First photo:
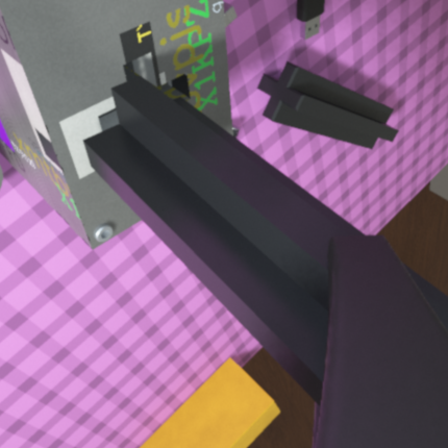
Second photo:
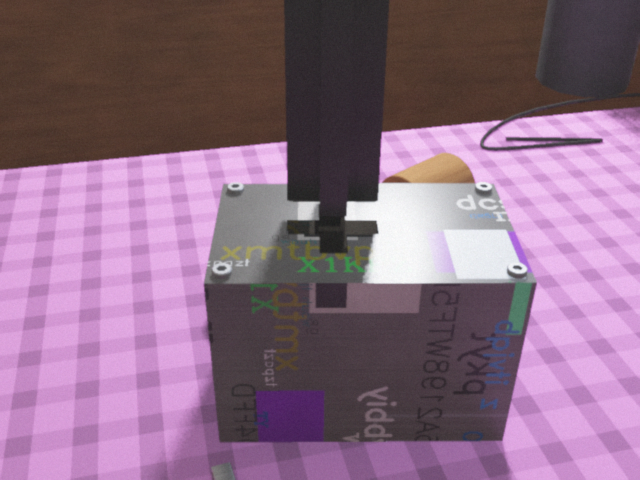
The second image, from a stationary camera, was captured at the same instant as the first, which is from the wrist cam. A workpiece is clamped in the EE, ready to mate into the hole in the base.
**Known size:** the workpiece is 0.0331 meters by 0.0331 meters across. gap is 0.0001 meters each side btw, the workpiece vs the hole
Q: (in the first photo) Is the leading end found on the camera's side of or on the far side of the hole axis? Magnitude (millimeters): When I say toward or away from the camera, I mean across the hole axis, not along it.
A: 5.4 mm to the camera's side
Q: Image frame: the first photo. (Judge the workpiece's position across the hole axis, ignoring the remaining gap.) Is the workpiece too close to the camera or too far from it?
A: Too close
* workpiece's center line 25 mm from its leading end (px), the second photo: [333, 134]
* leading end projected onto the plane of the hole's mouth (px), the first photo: [121, 119]
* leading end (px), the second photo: [332, 197]
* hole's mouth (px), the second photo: [332, 227]
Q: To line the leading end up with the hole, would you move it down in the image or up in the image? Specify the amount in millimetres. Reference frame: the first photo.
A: 7.7 mm up
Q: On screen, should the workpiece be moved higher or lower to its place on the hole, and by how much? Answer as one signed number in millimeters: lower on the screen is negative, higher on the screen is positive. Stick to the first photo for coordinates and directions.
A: +7.7 mm
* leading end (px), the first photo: [134, 128]
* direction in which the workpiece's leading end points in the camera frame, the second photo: [-0.01, 0.86, 0.51]
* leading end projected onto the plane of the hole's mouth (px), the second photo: [332, 213]
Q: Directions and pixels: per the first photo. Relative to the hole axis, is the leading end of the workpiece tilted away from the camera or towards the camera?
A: away
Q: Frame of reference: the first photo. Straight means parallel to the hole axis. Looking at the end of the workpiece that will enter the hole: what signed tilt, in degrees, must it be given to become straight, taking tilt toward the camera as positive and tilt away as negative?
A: 2°
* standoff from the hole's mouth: 6.9 mm
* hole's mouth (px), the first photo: [147, 107]
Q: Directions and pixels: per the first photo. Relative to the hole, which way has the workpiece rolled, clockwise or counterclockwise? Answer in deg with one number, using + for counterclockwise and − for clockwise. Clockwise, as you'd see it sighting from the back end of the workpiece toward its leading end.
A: -1
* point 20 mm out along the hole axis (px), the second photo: [333, 178]
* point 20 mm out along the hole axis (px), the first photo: [185, 134]
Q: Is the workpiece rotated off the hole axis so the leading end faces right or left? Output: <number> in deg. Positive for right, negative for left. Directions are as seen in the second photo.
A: 0
